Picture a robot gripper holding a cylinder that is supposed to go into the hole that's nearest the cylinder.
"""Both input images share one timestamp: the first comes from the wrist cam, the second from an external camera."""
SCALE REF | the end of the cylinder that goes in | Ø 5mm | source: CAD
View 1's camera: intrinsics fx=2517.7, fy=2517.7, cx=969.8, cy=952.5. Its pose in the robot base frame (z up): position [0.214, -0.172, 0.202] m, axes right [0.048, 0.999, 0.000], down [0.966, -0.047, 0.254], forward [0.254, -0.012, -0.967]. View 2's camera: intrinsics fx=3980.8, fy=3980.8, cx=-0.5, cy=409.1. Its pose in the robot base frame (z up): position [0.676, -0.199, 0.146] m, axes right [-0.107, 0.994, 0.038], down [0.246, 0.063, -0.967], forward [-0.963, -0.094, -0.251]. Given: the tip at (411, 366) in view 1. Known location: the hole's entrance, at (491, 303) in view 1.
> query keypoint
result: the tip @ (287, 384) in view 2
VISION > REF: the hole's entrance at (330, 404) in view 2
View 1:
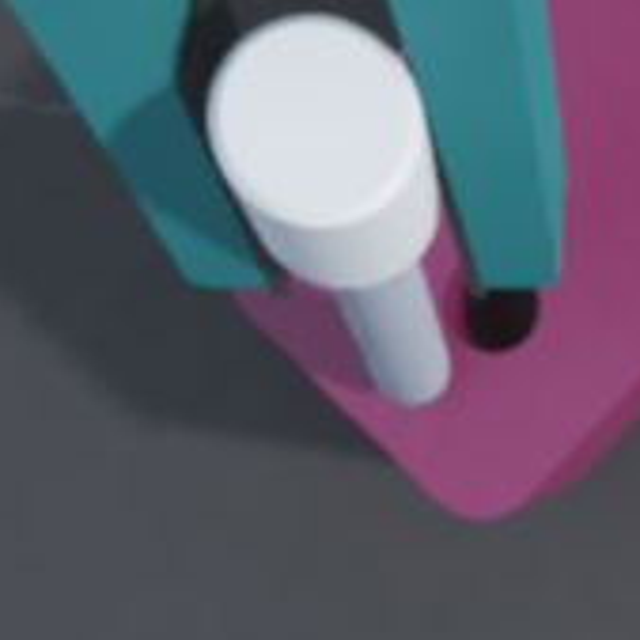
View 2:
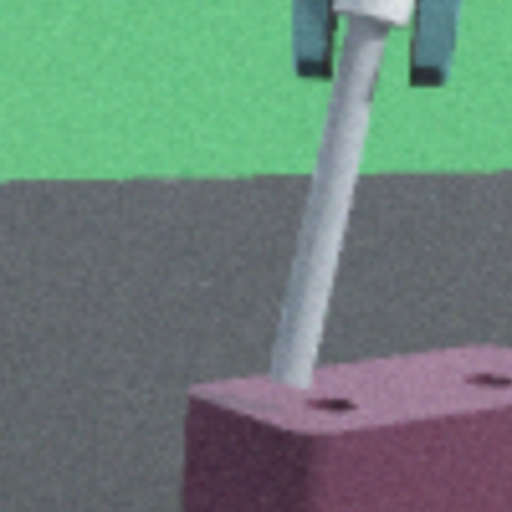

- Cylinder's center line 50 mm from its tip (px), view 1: (331, 162)
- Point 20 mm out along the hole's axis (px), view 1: (429, 305)
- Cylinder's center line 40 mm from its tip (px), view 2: (361, 53)
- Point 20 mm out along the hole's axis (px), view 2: (340, 241)
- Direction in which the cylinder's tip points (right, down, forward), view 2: [-0.21, 0.97, 0.06]
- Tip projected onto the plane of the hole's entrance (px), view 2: (286, 409)
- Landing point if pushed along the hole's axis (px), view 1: (421, 364)
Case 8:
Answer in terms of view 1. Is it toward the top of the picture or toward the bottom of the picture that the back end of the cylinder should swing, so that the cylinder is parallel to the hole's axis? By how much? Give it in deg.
Down, 12°
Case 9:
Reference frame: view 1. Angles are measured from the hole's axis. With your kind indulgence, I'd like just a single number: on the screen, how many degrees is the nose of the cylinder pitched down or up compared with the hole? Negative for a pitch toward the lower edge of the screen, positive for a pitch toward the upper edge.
-12°
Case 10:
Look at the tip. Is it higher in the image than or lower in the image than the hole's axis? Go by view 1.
Lower
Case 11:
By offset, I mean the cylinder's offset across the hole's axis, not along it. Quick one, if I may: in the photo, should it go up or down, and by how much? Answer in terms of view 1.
Up, 4.0 mm
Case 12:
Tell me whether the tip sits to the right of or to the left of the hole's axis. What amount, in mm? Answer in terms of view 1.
Left, 4.9 mm
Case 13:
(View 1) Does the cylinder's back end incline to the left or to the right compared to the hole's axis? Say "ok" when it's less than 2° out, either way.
Right
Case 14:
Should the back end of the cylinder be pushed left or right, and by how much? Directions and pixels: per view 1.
Left, 8°
